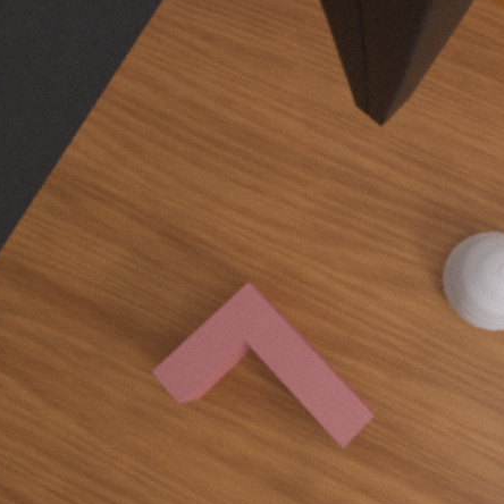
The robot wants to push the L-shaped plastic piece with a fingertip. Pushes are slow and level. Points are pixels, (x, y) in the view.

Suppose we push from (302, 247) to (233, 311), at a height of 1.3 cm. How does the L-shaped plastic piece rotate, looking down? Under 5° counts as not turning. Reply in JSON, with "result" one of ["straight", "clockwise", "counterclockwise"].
{"result": "counterclockwise"}
